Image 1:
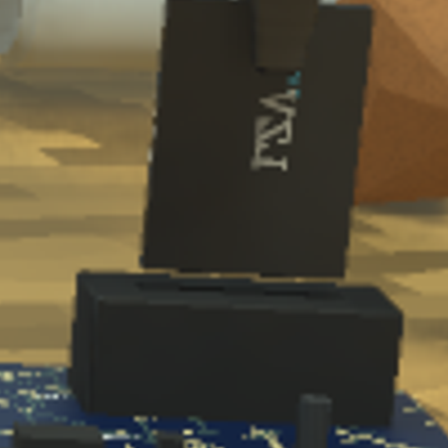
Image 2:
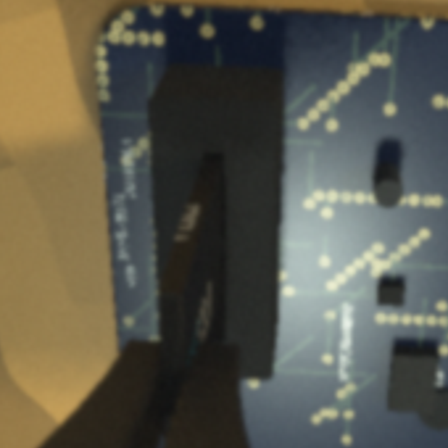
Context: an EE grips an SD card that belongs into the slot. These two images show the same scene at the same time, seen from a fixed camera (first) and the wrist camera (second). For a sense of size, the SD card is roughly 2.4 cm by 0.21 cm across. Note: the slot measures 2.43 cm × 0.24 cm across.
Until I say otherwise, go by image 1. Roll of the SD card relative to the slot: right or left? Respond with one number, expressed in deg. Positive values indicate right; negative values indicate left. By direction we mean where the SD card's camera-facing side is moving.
0.0
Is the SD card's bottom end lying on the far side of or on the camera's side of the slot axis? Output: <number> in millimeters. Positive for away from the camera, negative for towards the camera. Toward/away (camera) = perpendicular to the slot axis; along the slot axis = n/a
0.0
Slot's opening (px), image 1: [240, 291]
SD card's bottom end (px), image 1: [241, 274]
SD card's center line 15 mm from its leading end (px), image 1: [255, 146]
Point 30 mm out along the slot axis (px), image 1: [266, 35]
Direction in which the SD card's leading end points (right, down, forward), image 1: [-0.09, 0.96, 0.27]
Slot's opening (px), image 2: [215, 251]
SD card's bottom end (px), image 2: [213, 258]
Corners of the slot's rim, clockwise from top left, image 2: [202, 152], [224, 153], [225, 340], [206, 339]
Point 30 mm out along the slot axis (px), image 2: [180, 389]
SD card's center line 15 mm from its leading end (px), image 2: [197, 321]
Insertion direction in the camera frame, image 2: [0.02, -0.53, 0.85]
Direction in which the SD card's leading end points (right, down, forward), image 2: [0.02, -0.53, 0.85]
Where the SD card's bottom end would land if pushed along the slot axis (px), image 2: [214, 251]
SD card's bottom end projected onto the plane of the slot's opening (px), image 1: [240, 291]
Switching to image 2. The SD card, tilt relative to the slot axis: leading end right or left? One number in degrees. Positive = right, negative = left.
0.0
